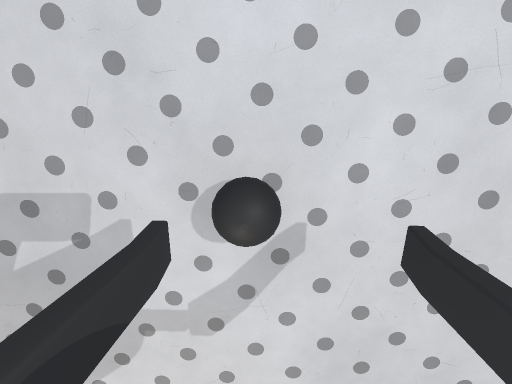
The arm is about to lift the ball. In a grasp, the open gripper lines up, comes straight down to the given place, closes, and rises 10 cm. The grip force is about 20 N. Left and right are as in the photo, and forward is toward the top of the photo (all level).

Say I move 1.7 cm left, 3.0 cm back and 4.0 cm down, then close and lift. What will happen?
A finger catches its edge, and pushes it aside.
